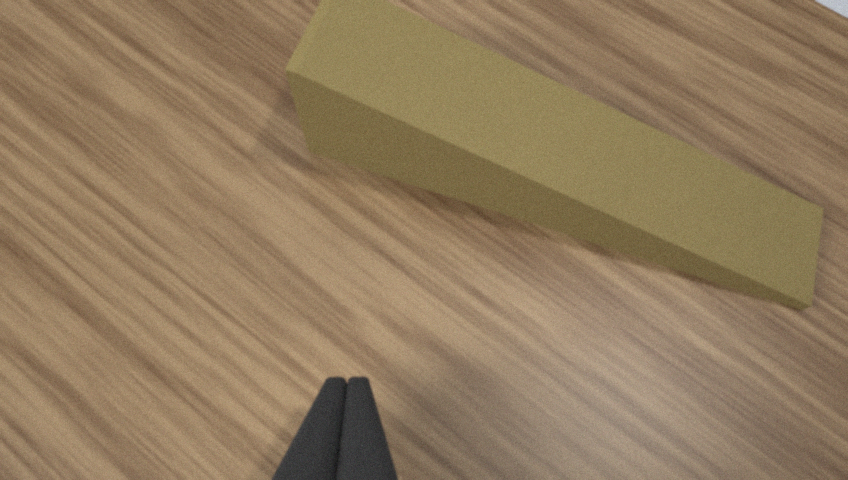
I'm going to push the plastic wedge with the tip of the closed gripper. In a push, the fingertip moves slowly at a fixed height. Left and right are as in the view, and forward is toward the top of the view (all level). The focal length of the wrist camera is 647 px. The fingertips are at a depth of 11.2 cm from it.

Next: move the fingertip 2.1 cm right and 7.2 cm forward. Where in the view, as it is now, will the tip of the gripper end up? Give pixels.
(463, 67)

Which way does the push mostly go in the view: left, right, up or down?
up

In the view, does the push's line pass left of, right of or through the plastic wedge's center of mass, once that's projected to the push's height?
Left of it

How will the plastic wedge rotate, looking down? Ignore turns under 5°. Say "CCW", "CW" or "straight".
CW

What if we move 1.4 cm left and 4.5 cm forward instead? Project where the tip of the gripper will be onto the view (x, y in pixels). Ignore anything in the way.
(286, 178)
